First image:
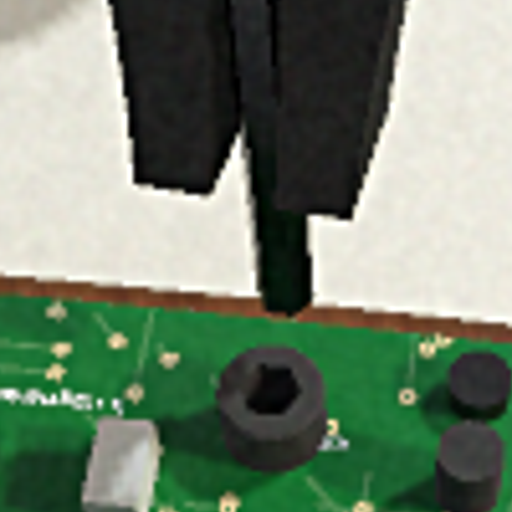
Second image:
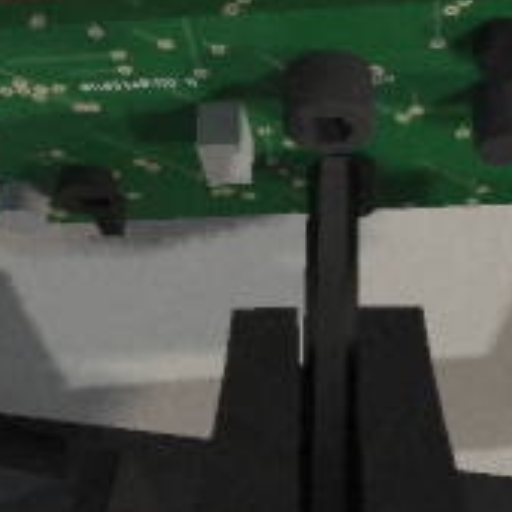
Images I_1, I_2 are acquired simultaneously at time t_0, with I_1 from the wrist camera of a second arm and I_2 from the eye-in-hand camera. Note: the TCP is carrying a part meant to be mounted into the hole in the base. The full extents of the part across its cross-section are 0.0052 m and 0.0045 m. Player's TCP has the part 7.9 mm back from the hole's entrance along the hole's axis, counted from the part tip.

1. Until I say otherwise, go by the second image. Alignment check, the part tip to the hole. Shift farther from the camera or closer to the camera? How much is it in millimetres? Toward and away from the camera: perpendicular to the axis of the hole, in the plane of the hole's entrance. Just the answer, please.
Farther, 5.3 mm
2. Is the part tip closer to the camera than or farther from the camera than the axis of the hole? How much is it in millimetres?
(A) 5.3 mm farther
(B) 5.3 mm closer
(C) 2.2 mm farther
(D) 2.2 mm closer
B
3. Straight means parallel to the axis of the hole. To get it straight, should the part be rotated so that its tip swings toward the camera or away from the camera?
Toward the camera
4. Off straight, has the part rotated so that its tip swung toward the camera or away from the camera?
Away from the camera
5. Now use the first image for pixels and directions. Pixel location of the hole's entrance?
[270, 389]
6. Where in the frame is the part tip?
[285, 296]
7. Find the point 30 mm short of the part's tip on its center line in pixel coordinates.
[264, 62]
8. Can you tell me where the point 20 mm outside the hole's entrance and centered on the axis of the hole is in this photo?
[255, 270]
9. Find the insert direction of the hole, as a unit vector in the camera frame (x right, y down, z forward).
[0.01, 0.42, 0.91]
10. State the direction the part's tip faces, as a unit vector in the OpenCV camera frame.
[0.02, 0.47, 0.88]
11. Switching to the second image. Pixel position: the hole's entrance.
[328, 130]
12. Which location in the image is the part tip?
[334, 166]
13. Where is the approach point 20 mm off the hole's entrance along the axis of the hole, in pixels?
[328, 296]
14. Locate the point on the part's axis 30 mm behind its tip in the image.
[329, 445]
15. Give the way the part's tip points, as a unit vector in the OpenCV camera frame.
[0.03, -0.84, 0.54]
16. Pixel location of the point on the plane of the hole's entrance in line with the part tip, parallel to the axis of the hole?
[333, 102]
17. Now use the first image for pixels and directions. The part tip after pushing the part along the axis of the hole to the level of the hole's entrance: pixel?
[289, 341]
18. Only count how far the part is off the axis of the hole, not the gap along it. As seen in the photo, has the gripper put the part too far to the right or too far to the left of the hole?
It has put it too far to the right.
